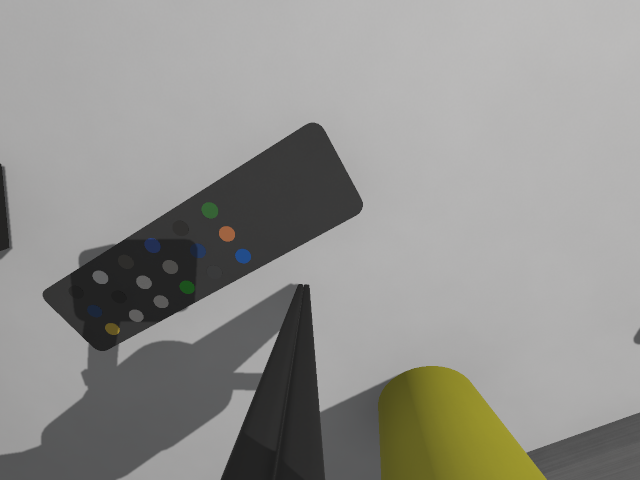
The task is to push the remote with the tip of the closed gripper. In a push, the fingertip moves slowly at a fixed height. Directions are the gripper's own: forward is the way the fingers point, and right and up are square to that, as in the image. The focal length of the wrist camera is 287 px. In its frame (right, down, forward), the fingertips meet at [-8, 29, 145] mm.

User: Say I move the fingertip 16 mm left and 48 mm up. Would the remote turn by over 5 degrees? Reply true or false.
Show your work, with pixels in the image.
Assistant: The push goes from [304, 298] to [267, 203].
In the image, it goes mostly up.
The center of mass is at [198, 247].
The push's line passes right of the center of mass.
Pushing up, right of the center of mass, turns it counterclockwise.
Answer: true

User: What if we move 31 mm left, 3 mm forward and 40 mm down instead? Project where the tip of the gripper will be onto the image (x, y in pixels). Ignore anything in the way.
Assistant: [250, 354]

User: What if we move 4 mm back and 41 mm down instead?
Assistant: [304, 367]

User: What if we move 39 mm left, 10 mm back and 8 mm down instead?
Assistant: [222, 321]
